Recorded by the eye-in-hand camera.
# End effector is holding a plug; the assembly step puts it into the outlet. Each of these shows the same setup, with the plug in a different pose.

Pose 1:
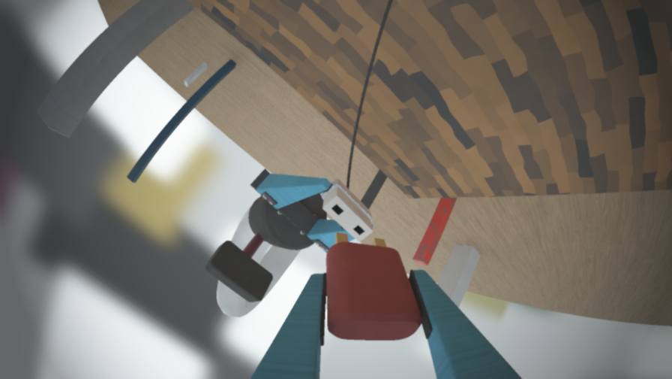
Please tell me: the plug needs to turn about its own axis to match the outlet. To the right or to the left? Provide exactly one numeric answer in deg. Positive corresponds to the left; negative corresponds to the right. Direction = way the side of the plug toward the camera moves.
-34
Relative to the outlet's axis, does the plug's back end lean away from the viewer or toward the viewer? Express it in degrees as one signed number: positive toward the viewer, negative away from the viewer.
-3
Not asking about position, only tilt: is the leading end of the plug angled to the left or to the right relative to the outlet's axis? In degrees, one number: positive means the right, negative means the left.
-2
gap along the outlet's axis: 28.5 mm

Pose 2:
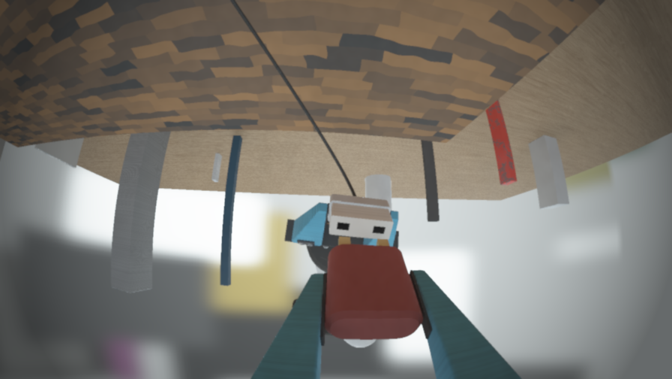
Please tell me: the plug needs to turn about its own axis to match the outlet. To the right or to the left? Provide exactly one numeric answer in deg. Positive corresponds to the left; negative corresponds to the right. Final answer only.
-2
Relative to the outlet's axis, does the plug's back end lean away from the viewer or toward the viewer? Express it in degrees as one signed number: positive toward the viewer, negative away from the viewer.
0
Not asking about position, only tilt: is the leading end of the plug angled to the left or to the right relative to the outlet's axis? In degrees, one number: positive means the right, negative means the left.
0
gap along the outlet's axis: 9.5 mm

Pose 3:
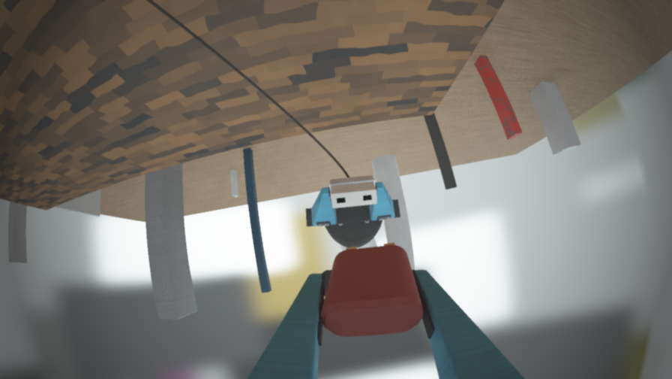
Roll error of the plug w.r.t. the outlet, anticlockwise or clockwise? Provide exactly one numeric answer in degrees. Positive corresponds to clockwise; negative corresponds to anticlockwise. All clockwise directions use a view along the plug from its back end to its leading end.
-4
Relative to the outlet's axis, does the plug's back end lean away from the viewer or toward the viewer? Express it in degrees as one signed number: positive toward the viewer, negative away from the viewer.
13
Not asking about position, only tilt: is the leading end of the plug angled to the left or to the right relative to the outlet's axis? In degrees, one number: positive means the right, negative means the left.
5
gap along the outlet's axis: 68.9 mm

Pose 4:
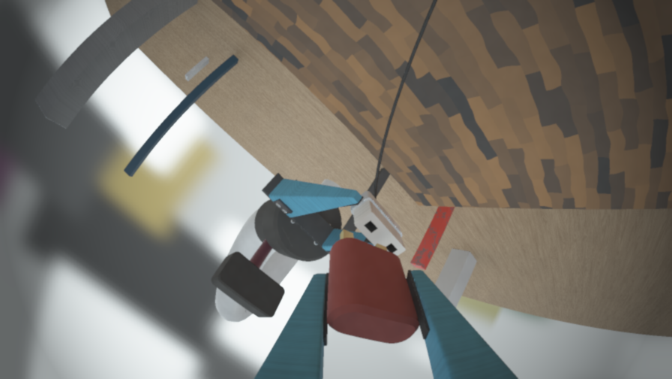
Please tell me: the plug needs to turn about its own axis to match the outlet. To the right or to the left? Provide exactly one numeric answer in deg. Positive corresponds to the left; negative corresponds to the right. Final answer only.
-23
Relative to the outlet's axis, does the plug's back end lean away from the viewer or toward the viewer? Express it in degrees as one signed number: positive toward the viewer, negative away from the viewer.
0
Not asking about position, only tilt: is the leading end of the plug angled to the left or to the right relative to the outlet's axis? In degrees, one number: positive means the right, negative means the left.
0
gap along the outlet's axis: 7.9 mm

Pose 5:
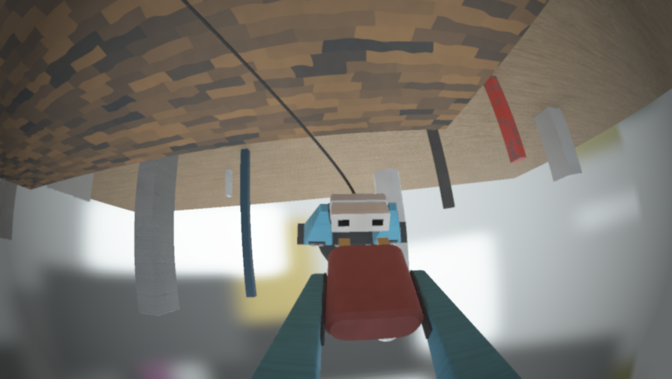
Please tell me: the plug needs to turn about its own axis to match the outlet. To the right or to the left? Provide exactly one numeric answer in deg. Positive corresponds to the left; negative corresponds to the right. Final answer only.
0
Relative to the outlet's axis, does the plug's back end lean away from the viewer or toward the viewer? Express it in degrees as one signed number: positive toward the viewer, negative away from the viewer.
0
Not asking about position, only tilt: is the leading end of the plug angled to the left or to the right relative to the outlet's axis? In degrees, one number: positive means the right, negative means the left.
0
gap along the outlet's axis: 19.3 mm

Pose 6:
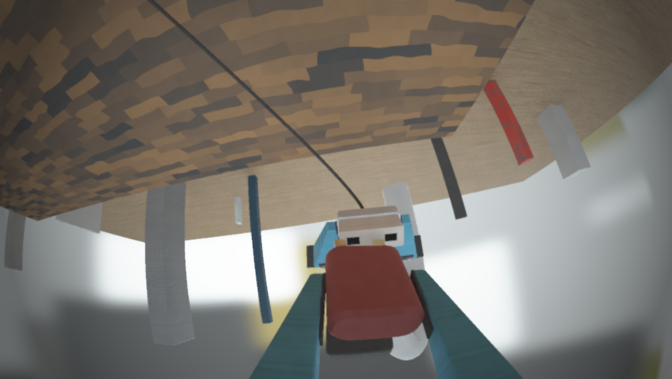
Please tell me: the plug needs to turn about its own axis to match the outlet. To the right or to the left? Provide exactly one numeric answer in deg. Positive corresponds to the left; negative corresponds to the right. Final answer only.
9
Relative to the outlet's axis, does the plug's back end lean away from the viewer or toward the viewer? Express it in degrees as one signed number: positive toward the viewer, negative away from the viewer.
-4
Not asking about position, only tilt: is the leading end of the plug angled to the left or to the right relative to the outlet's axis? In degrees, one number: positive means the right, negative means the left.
-3
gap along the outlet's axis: 1.1 mm

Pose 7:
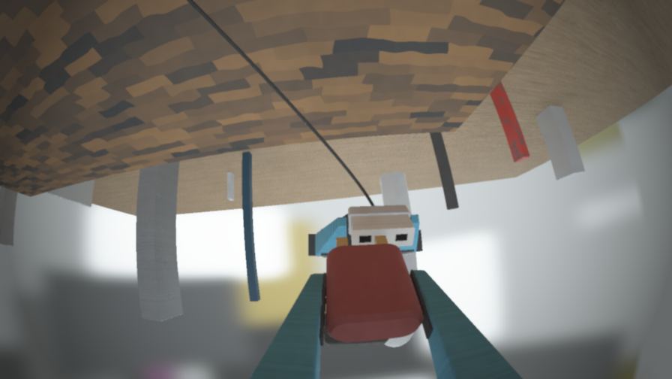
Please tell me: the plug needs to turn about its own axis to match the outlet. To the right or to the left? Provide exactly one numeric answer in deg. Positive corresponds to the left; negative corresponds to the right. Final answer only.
1
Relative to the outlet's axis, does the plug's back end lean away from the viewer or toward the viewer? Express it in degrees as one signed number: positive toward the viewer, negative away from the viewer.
-3
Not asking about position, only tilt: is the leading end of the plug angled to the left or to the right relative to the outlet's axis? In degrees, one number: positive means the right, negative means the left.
-1
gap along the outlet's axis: 3.8 mm

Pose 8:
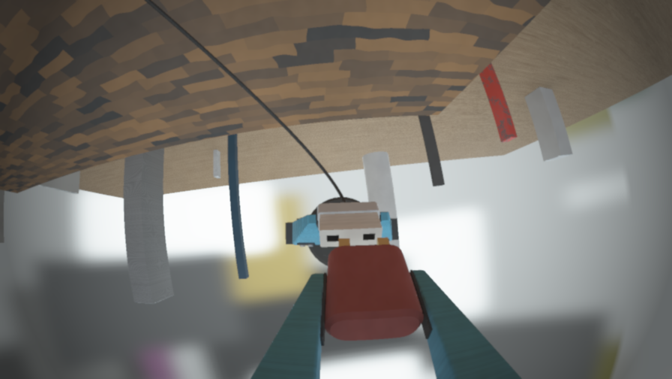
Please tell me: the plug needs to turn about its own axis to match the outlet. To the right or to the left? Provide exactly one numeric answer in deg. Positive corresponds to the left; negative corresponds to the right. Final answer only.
0
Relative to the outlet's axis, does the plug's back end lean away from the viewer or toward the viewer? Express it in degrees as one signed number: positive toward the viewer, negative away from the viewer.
6
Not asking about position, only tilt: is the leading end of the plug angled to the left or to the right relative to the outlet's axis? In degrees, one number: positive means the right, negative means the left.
2
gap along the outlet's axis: 7.2 mm
